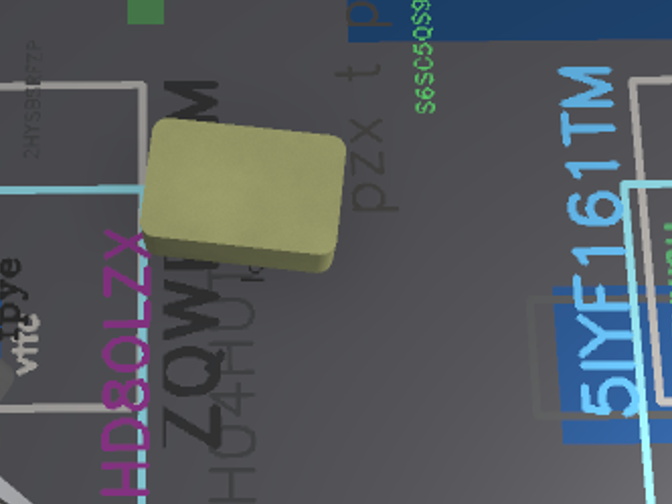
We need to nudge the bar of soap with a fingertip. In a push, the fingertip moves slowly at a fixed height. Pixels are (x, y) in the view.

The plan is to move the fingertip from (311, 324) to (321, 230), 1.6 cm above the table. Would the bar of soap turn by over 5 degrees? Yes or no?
Yes
